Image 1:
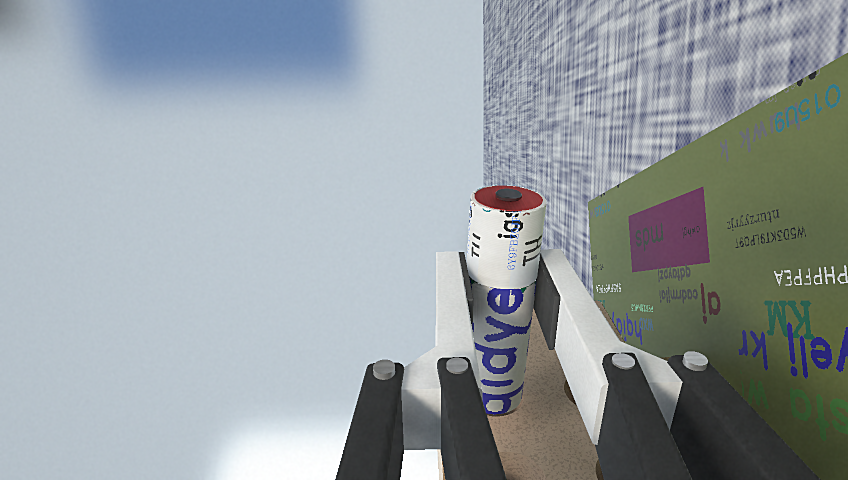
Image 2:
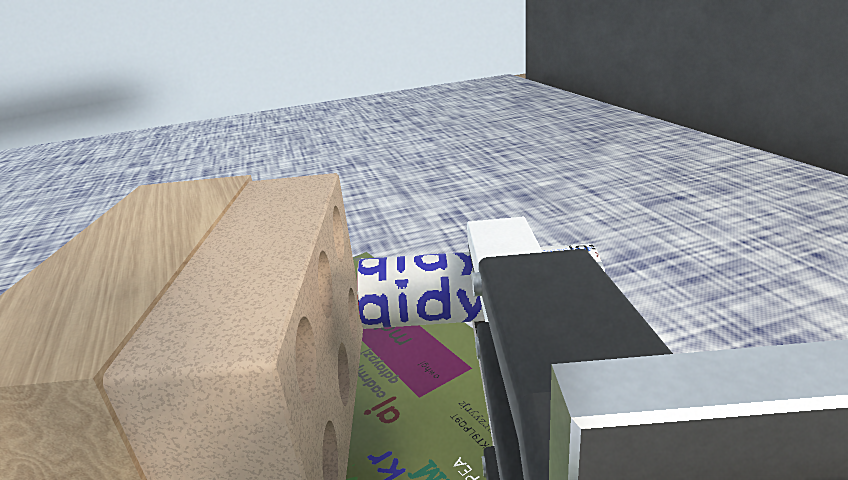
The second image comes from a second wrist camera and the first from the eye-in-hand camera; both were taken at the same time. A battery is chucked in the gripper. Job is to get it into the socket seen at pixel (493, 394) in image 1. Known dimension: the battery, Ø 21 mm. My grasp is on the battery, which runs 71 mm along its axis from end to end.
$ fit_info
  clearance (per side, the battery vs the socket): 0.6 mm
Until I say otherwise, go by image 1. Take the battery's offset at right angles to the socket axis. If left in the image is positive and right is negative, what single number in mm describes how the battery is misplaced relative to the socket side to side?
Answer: +1.0 mm
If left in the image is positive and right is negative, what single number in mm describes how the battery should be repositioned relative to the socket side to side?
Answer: -1.0 mm
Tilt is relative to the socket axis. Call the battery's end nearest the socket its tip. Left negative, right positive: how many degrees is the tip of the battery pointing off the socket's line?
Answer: -1.8°
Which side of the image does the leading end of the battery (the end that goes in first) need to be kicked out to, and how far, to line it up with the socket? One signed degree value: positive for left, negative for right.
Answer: -1.8°
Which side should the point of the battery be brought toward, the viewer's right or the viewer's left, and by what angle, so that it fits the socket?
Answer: The viewer's right, 1.8°
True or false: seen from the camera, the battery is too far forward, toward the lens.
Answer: True
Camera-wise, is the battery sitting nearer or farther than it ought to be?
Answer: nearer
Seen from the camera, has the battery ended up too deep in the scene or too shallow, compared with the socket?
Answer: Too shallow
